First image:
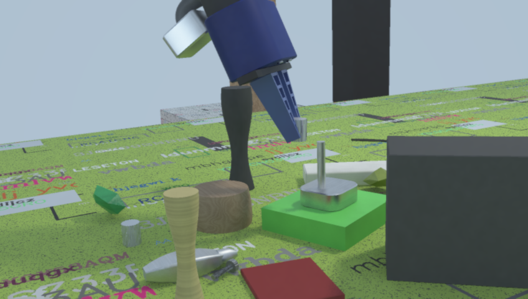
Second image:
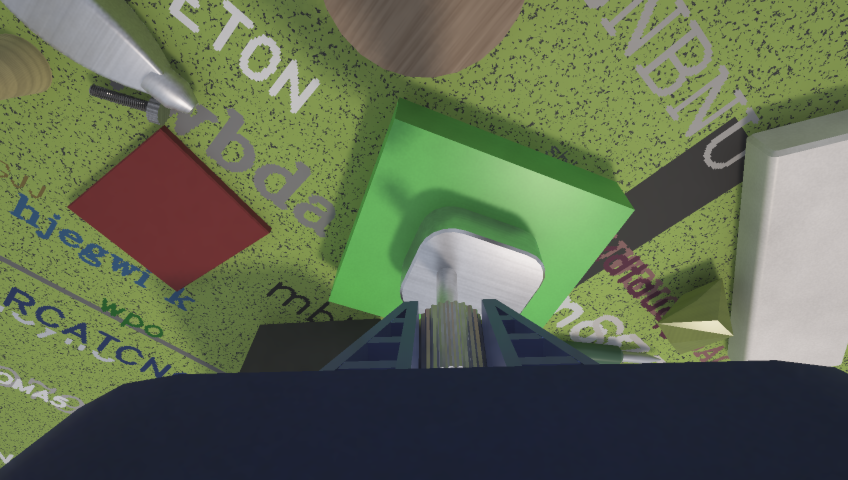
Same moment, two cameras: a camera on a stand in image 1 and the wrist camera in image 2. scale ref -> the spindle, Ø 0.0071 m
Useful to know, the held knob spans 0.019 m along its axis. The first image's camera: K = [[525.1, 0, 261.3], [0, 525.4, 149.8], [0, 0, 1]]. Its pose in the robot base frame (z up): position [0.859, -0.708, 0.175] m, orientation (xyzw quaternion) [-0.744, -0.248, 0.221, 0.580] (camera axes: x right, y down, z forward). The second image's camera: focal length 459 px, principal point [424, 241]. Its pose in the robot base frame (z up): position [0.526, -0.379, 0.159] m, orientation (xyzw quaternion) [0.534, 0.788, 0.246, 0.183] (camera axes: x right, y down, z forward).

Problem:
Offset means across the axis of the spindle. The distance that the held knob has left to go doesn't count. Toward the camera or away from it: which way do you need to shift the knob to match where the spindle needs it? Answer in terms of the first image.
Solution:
Toward

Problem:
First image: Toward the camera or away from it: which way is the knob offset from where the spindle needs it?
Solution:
Away

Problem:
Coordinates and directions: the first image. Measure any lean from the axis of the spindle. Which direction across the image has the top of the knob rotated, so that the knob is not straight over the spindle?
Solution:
Right

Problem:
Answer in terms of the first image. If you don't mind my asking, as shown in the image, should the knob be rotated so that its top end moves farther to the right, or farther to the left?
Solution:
Its top end should move 2° farther to the left.
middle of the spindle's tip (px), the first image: [320, 141]
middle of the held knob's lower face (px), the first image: [297, 140]
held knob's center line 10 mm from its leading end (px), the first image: [297, 128]
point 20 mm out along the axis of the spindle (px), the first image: [320, 118]
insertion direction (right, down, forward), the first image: [0.04, 0.97, 0.23]
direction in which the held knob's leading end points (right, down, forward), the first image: [0.00, 0.98, 0.22]
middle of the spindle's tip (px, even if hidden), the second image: [448, 372]
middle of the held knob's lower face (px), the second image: [450, 322]
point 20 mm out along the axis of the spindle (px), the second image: [450, 441]
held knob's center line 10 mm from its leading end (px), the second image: [452, 355]
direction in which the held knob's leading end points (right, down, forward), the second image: [0.00, -0.61, 0.79]
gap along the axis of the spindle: 0.7 mm
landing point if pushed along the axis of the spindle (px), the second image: [450, 320]
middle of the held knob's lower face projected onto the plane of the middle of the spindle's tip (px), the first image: [297, 140]
